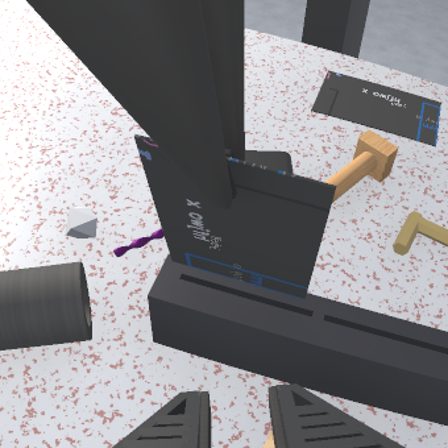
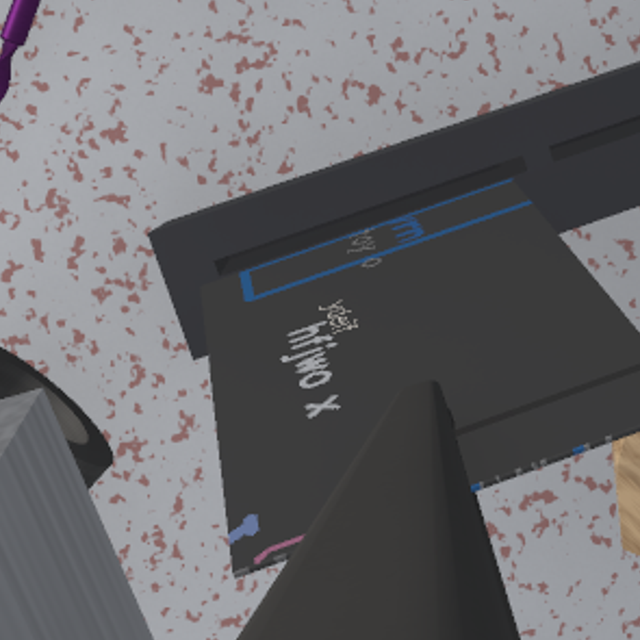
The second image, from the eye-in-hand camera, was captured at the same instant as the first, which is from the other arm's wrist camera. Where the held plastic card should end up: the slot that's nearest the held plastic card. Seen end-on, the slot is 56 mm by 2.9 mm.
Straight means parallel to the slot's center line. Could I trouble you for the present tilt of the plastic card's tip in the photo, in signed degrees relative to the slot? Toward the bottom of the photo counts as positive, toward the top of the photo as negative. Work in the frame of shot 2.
-15°
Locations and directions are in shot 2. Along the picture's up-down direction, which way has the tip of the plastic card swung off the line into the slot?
Upward
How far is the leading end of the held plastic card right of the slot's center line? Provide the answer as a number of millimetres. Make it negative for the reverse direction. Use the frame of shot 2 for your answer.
-2.9
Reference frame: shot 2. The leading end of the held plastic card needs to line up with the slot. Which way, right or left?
Right
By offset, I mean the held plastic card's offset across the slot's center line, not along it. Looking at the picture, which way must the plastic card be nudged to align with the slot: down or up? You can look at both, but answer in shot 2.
Up
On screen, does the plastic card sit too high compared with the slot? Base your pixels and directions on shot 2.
No
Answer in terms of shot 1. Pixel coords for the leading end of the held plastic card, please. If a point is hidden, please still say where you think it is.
(237, 279)
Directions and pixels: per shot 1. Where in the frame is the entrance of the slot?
(245, 295)
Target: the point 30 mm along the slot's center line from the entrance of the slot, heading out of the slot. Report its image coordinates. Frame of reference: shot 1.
(251, 247)
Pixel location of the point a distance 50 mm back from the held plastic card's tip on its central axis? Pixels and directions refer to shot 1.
(235, 222)
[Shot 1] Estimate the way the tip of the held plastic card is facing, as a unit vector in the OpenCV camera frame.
[0.03, 0.40, 0.92]
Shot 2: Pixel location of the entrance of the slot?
(372, 215)
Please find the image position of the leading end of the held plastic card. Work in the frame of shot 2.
(358, 233)
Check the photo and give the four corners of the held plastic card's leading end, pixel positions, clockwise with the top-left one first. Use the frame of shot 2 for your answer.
(208, 282), (503, 180), (505, 185), (209, 287)
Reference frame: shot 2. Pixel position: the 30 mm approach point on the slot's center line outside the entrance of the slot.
(382, 226)
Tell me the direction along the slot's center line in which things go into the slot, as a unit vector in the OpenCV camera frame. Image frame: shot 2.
[-0.10, -0.09, 0.99]
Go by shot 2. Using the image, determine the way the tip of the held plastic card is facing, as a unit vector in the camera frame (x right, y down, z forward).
[-0.20, -0.35, 0.92]
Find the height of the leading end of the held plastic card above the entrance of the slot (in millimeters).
10.7 mm
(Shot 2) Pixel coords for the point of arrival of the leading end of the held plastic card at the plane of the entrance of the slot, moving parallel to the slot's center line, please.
(355, 229)
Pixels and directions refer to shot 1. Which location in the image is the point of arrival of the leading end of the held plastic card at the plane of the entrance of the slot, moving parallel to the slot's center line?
(236, 295)
